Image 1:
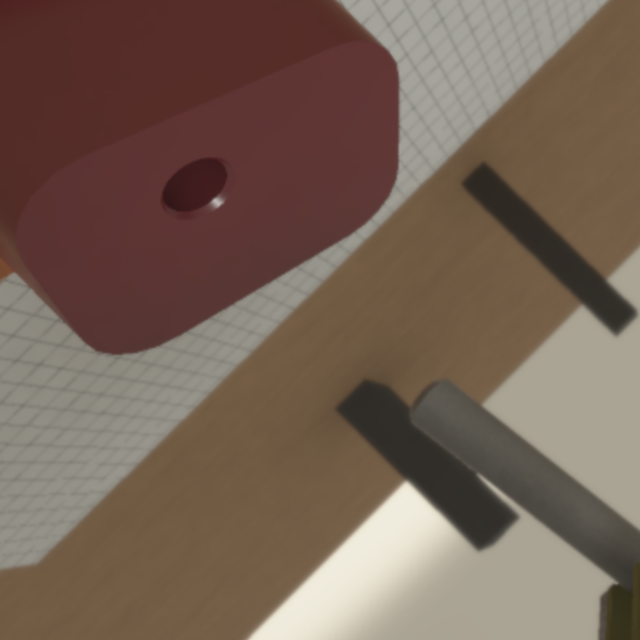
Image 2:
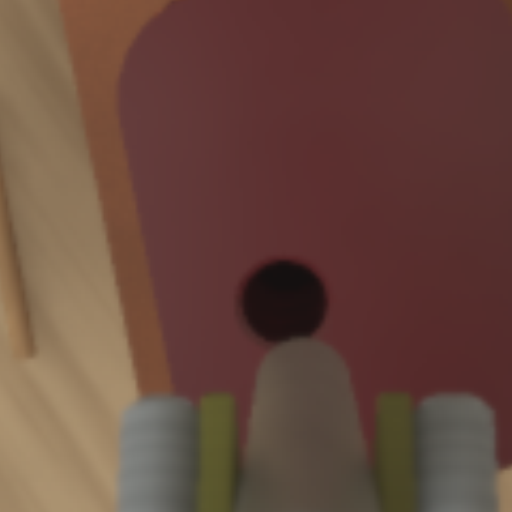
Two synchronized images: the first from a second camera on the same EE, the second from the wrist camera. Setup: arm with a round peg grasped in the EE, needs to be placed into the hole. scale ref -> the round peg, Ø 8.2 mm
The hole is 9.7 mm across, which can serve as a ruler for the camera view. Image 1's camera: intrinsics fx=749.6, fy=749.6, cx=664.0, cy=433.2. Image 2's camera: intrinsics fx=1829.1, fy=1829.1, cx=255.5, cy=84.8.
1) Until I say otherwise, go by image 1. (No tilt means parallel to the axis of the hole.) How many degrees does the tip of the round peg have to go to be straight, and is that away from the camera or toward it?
4°, away from the camera
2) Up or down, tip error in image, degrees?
Down 7°
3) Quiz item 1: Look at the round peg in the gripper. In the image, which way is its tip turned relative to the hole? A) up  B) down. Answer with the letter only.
B
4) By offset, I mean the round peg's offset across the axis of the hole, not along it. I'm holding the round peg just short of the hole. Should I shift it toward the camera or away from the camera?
I should shift it toward the camera.
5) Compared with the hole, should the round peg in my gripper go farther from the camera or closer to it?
It should go closer to the camera.
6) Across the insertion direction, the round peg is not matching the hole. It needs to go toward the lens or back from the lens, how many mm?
Toward the lens, 3.2 mm.
